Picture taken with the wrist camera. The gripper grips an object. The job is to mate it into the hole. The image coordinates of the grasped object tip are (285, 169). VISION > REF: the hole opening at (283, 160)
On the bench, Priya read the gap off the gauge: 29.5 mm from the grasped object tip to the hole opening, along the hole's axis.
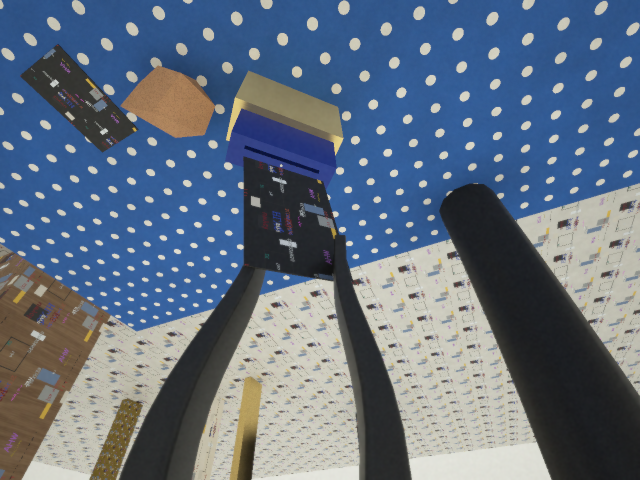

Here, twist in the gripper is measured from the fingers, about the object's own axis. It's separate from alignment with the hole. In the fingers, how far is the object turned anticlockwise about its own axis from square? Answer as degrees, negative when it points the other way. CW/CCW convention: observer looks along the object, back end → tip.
-27
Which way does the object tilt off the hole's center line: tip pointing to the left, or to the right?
left
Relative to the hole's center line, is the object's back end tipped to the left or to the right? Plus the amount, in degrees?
9 degrees right
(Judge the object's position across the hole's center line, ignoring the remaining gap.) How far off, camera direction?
9.8 mm too close to the camera.
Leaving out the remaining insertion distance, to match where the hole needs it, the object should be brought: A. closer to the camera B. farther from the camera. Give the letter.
B
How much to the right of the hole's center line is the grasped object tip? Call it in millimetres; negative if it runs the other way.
2.3
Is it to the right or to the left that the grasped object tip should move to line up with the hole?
left
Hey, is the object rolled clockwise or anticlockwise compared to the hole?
clockwise
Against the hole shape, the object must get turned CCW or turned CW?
CCW
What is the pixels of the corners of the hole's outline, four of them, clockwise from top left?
(245, 145), (319, 170), (318, 174), (244, 148)
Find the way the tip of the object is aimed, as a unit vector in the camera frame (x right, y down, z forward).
[-0.17, -0.71, 0.69]
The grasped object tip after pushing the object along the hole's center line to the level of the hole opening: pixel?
(287, 148)
